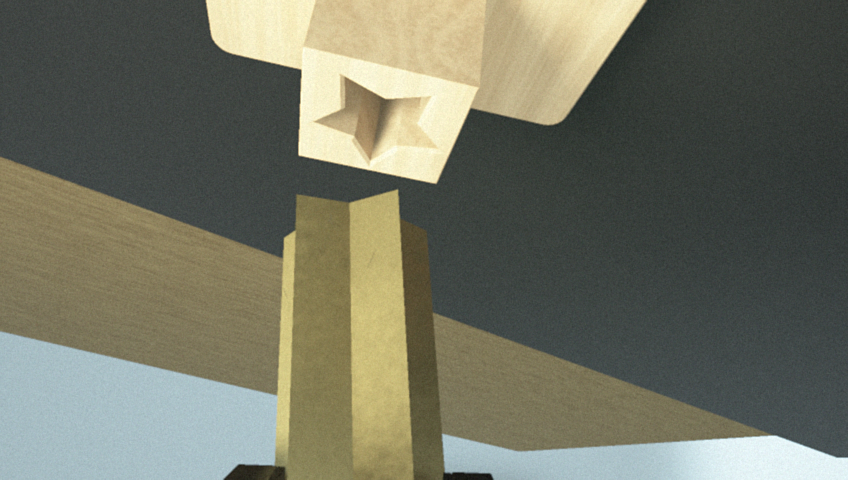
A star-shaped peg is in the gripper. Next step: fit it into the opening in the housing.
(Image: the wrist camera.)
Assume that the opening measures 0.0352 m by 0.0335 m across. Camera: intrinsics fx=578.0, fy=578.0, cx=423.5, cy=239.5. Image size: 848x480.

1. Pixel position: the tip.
(353, 223)
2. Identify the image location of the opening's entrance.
(379, 126)
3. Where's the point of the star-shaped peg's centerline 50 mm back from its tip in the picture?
(357, 449)
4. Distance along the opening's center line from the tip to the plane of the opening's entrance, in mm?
32.5 mm
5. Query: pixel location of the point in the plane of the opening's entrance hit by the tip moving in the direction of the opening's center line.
(373, 114)
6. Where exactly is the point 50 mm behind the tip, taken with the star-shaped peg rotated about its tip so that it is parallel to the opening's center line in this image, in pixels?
(313, 447)
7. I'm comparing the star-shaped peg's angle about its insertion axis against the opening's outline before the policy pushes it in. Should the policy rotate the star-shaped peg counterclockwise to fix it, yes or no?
No.
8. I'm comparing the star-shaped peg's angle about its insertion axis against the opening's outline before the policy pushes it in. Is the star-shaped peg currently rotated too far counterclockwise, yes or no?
Yes.
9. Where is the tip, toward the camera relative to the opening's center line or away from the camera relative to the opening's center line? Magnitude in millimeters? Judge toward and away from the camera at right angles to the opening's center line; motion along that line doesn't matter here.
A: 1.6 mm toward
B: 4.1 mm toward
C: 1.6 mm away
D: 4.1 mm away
B
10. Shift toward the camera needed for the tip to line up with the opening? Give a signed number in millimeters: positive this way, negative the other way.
-4.1
